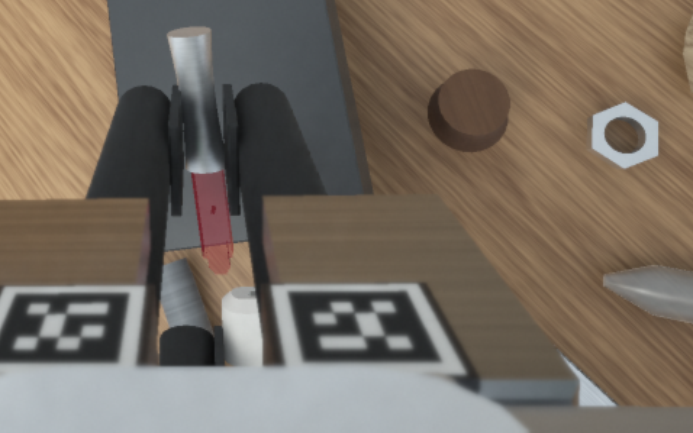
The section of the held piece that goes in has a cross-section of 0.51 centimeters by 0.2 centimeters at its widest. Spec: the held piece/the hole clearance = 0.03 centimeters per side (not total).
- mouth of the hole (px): [260, 292]
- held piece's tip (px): [221, 273]
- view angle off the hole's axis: 61 degrees
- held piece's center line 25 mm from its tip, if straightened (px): [218, 172]
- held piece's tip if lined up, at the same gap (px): [260, 273]
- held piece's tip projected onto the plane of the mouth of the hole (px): [221, 292]
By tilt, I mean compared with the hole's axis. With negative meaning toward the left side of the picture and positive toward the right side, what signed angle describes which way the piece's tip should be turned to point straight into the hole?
-5°
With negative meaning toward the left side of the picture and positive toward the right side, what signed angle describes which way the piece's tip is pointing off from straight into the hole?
+5°
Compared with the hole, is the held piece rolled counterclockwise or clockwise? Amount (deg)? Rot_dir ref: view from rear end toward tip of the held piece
Can't tell exactly from this view: probably between 30 degrees clockwise and 1 degree counterclockwise. A closer look or another angle would help.
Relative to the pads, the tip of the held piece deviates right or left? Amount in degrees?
5 degrees right
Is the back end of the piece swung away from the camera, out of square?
No
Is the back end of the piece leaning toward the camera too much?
Yes
